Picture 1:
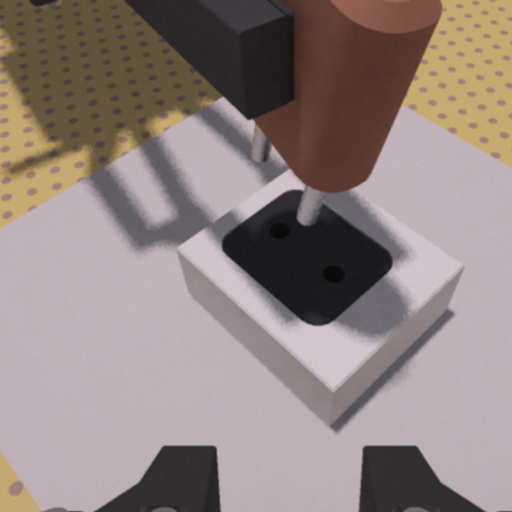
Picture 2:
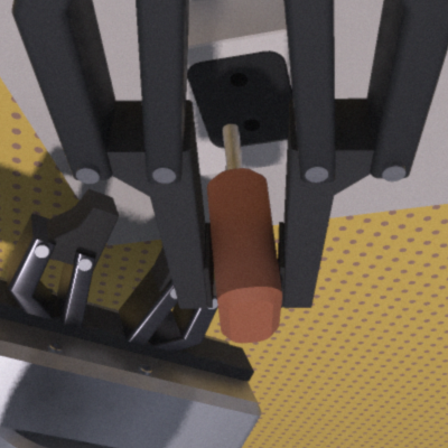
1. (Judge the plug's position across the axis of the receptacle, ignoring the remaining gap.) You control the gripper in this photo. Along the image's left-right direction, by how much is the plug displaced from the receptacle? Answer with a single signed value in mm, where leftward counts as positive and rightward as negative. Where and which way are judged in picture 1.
+5.4 mm
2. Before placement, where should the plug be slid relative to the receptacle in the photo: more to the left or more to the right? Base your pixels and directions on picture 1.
It should be slid more to the right.
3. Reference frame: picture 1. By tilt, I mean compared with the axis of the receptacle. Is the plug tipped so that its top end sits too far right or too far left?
right
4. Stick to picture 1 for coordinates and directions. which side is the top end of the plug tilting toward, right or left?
right
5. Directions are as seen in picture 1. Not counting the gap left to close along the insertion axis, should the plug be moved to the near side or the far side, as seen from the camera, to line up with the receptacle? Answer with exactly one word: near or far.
near
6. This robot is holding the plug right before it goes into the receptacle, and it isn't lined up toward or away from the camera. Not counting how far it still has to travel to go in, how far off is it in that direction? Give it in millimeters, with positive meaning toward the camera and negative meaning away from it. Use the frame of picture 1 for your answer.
-1.1 mm
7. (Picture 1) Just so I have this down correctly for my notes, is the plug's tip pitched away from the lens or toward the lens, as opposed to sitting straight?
Away
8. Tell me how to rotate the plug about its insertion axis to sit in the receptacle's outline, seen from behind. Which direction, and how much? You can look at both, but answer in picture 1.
Counterclockwise, 11 degrees
